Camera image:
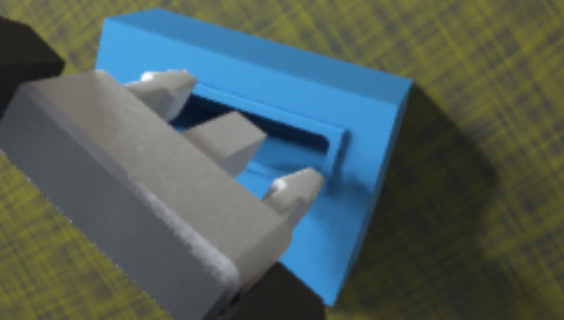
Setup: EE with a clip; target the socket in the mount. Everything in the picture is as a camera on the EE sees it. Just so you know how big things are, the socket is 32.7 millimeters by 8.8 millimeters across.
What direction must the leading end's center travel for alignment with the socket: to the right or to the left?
left

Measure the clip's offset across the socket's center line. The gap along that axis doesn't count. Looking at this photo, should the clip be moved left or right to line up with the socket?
It should be moved left.

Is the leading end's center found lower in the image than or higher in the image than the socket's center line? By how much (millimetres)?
higher, 3 mm

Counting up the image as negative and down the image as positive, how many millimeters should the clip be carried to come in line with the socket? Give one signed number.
+3 mm

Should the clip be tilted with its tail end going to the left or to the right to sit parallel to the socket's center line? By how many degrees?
right, 5 degrees

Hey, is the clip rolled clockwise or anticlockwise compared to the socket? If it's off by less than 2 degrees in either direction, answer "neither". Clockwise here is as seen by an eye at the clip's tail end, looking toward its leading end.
clockwise

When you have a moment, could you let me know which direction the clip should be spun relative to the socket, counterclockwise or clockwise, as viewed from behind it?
Counterclockwise

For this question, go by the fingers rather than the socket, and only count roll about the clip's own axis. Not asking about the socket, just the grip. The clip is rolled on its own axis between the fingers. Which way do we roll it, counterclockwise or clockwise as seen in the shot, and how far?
Clockwise, 5°
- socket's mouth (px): [238, 133]
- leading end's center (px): [239, 141]
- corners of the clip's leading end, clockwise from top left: [184, 68], [325, 178], [297, 217], [161, 106]
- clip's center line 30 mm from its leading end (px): [132, 192]
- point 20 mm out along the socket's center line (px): [193, 164]

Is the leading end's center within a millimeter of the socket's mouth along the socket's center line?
no
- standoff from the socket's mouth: 16 mm
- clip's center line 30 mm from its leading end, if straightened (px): [152, 205]
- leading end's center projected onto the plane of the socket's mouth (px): [270, 118]
